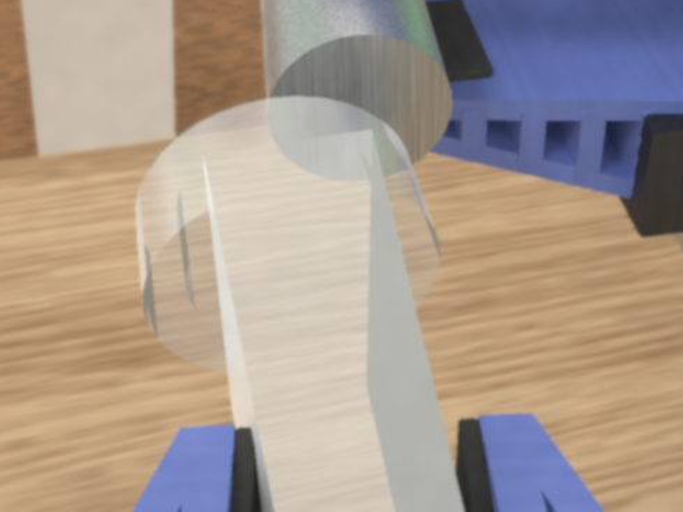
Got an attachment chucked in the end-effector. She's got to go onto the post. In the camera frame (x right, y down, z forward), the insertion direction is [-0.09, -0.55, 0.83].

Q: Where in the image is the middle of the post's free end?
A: [360, 111]
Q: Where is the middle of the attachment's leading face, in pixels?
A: [276, 198]
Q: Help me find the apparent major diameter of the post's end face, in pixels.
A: 185 px
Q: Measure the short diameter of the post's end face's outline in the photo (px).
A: 144 px
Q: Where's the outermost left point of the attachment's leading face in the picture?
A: [137, 226]
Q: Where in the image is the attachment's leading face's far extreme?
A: [288, 284]
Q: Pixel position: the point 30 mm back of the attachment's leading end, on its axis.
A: [337, 483]
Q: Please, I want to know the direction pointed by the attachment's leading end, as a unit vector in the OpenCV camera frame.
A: [-0.20, -0.61, 0.77]
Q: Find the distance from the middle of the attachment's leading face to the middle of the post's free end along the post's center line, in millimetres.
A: 7.4 mm
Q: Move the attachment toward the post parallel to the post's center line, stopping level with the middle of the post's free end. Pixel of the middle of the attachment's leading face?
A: [273, 149]
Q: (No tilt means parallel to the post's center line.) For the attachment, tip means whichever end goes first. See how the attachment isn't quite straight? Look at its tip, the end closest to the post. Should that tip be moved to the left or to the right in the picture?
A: Right
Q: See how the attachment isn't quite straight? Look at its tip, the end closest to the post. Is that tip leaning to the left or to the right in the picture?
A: Left
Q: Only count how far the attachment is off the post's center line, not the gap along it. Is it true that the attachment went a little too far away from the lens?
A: Yes
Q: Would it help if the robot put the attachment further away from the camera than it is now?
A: No
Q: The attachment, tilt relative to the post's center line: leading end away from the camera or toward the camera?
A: toward
